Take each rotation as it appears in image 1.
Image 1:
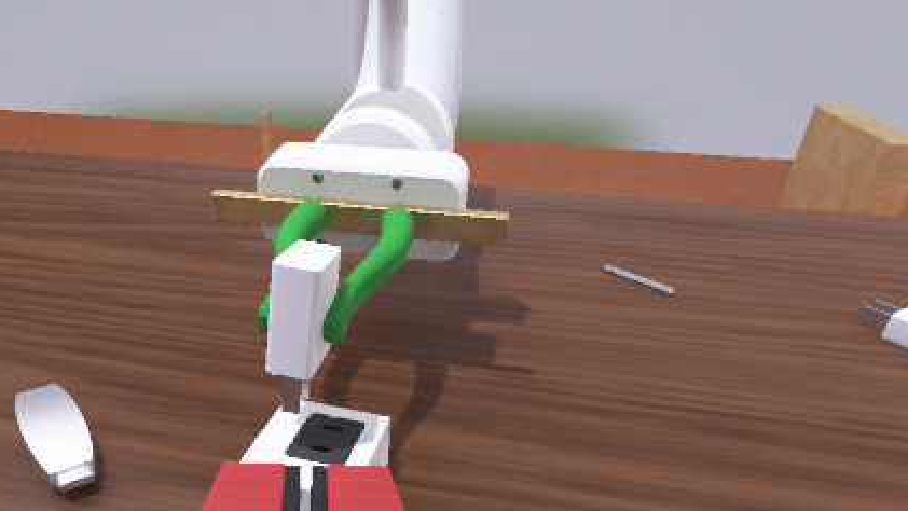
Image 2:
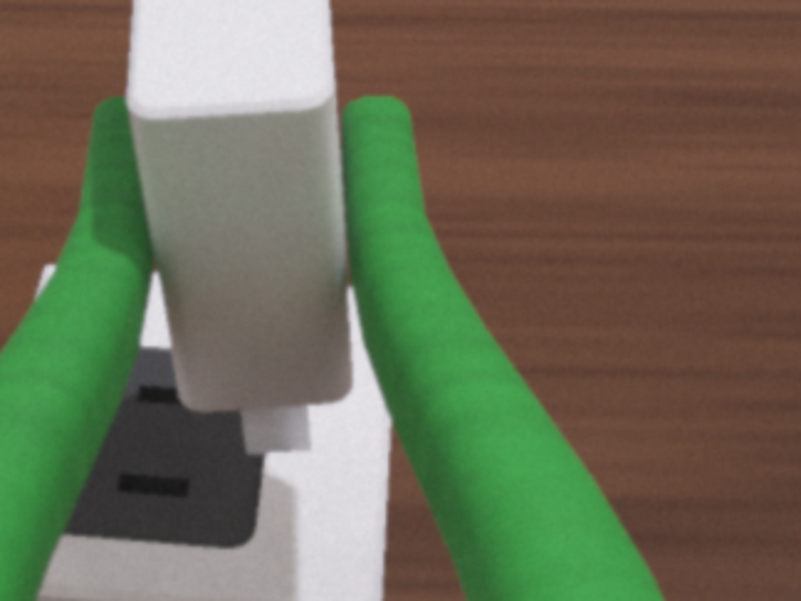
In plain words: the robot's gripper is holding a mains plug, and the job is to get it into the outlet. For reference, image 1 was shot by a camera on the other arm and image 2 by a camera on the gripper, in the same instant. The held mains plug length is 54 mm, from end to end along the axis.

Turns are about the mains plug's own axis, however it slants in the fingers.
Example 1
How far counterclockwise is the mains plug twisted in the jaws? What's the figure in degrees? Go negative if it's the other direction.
0
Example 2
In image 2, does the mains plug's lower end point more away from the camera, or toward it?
away
